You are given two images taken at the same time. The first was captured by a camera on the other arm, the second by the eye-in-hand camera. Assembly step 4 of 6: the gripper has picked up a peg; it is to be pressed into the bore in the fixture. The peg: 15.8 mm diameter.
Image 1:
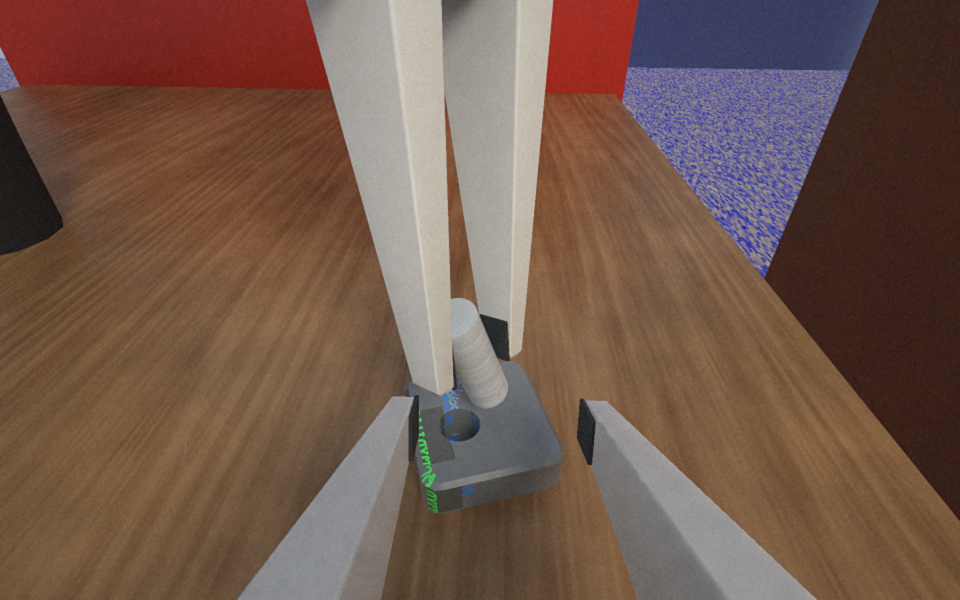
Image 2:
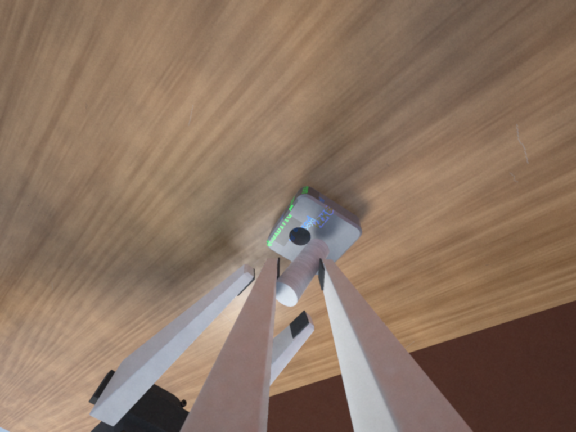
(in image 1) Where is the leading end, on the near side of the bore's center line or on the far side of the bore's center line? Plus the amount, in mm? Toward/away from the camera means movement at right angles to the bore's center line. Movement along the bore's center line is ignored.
far side, 8.6 mm

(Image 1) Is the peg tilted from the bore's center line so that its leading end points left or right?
right

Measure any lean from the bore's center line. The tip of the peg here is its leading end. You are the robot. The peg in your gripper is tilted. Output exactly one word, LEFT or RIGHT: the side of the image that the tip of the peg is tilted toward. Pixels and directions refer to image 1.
RIGHT

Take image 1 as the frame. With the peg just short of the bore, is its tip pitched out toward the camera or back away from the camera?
Back away from the camera

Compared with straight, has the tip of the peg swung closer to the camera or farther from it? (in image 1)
farther
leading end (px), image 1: (488, 389)
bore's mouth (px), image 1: (459, 424)
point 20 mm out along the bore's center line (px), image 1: (458, 387)
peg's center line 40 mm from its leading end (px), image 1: (459, 330)
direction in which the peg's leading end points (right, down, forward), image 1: [0.25, 0.62, 0.74]
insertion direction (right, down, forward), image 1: [-0.01, 0.81, 0.58]
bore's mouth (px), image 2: (299, 236)
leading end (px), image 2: (318, 248)
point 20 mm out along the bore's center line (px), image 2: (296, 253)
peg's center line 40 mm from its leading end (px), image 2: (290, 286)
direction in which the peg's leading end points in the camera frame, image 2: [0.48, -0.40, 0.78]
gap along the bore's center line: 10.1 mm
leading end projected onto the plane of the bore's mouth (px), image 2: (318, 240)
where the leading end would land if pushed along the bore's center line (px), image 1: (487, 407)

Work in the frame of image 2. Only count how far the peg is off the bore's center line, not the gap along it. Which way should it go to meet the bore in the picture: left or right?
Left

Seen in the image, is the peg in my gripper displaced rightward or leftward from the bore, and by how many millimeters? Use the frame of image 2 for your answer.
Rightward, 14.0 mm
